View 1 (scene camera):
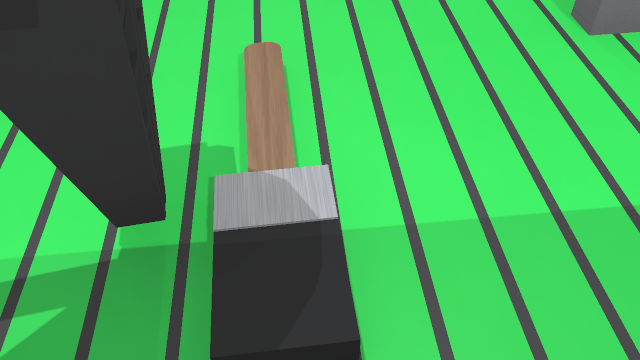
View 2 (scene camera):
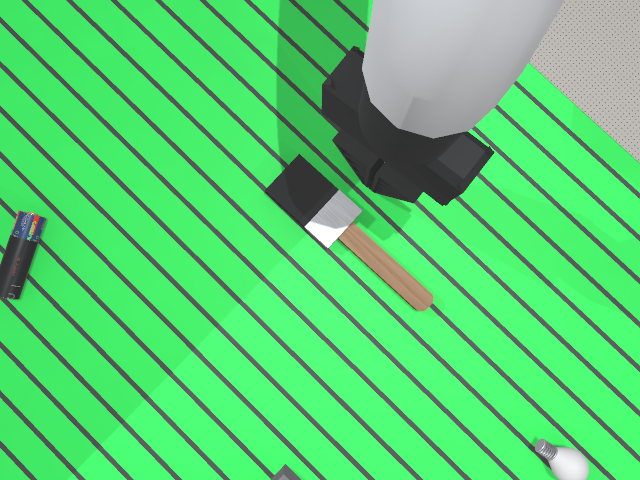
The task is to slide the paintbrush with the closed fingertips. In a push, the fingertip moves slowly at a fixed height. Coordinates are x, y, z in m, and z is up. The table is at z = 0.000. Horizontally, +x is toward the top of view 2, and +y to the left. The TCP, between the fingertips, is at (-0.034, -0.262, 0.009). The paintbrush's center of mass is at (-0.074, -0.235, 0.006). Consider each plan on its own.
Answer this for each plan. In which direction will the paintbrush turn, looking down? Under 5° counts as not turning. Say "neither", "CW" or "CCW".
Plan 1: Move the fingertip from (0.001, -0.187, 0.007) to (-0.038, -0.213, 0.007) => neither
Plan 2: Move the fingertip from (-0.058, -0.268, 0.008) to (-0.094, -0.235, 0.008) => CW
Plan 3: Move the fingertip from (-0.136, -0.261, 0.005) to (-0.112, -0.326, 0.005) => CCW
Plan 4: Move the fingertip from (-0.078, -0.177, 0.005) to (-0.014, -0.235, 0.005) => CW
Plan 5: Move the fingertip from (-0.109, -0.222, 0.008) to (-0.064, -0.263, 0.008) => CCW
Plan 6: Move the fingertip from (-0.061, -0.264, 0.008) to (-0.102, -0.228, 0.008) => CW
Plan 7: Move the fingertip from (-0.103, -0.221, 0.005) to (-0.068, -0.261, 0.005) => CCW
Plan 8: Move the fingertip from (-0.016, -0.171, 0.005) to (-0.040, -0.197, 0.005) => neither
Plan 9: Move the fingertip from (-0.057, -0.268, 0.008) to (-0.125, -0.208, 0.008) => CW
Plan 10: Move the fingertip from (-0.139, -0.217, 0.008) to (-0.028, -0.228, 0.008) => CW
